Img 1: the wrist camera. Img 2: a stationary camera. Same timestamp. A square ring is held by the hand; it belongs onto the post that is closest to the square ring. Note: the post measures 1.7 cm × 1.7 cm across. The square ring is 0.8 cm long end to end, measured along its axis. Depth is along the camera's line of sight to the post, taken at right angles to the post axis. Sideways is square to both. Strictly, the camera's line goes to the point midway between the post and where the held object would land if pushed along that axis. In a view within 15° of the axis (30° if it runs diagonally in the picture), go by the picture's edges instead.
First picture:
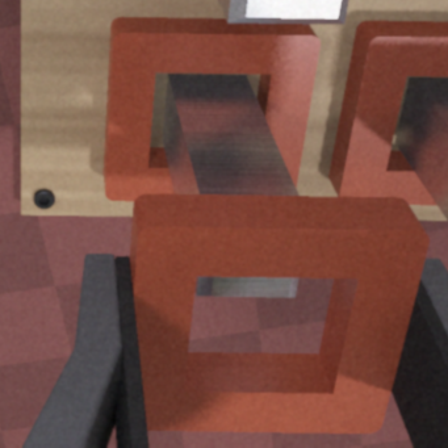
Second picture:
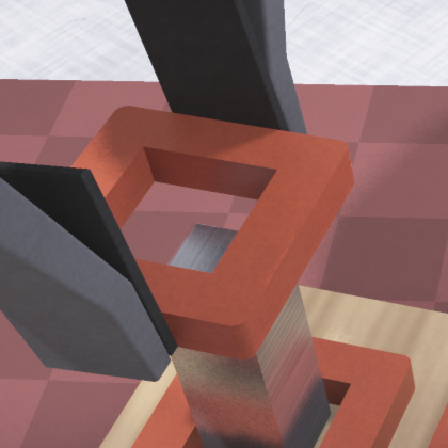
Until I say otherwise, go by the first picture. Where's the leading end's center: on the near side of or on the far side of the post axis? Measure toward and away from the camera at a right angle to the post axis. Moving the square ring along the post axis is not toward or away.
Far side
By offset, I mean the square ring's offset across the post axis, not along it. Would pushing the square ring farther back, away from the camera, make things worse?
Yes
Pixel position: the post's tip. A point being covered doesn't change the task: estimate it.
[254, 267]
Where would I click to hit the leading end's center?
[256, 299]
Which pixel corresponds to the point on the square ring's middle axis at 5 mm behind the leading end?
[263, 323]
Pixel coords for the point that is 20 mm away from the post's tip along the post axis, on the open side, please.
[287, 372]
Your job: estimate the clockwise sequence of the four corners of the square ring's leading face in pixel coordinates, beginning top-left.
[133, 192], [410, 196], [363, 392], [120, 389]
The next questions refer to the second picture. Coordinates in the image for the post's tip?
[215, 257]
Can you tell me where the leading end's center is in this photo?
[187, 242]
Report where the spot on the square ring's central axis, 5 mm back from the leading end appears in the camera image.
[179, 219]
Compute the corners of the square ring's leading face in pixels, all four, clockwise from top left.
[131, 139], [358, 177], [252, 363], [1, 311]
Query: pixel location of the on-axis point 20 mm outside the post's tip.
[186, 162]
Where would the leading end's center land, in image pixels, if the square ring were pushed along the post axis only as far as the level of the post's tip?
[190, 253]
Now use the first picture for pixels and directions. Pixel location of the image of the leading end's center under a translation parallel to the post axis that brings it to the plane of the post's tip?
[252, 287]
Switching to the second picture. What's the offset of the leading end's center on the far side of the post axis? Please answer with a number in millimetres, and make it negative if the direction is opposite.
3
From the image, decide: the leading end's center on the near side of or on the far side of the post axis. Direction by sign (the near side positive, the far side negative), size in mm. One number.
-3
